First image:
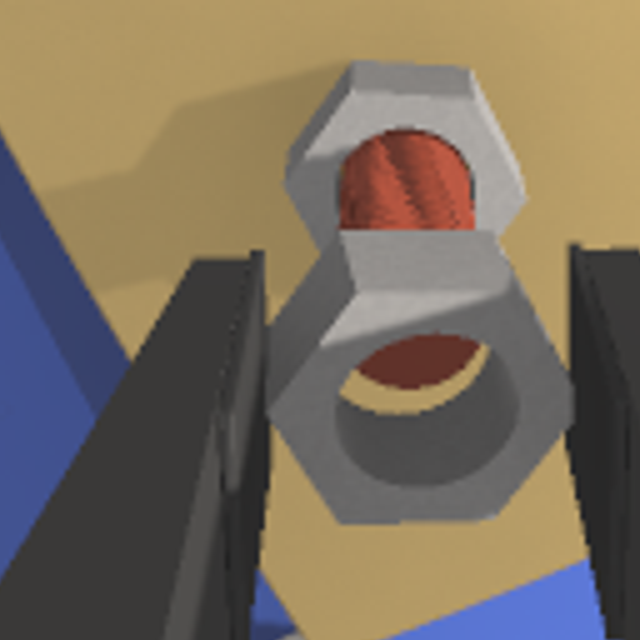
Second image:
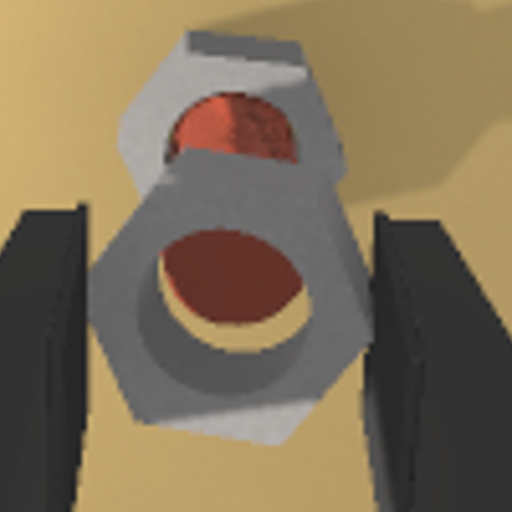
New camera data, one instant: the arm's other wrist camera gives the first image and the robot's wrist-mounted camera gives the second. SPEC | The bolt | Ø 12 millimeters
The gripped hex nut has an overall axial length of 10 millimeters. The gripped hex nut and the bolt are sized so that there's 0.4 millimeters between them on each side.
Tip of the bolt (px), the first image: (409, 325)
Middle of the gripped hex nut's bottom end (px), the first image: (405, 341)
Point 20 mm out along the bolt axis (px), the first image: (413, 454)
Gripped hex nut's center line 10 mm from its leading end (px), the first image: (427, 411)
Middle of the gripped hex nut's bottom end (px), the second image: (240, 274)
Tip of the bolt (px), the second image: (235, 261)
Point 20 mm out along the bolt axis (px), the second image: (238, 362)
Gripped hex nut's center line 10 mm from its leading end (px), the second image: (223, 313)
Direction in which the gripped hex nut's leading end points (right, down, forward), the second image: [0.15, -0.31, 0.94]
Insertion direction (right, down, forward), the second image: [0.02, -0.38, 0.92]
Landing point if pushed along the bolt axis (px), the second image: (239, 261)
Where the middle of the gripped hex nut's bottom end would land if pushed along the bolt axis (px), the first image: (404, 325)

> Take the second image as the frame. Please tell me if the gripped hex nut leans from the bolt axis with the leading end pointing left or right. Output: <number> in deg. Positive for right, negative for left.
+7.7

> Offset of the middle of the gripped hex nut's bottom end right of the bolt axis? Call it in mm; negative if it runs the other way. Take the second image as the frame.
+0.3

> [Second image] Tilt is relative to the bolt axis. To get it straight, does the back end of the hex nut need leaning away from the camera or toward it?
Away from the camera

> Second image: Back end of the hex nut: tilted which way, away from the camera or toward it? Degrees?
Toward the camera, 4.5°

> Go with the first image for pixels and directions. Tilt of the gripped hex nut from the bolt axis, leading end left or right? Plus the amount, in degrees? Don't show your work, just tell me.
Left, 8.0°
